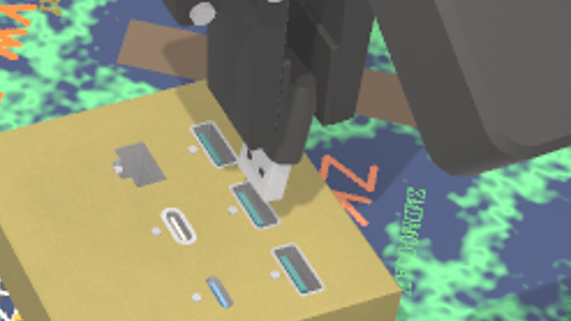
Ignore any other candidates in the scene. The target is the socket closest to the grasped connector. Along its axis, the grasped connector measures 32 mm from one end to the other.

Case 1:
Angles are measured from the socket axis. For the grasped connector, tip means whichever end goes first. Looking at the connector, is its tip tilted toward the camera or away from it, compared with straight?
toward
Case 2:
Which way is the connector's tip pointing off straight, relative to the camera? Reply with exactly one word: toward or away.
toward
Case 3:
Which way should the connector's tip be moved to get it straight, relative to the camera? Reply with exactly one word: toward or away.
away
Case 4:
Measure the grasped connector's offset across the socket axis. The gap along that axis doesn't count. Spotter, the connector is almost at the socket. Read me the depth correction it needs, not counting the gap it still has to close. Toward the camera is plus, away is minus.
-2 mm
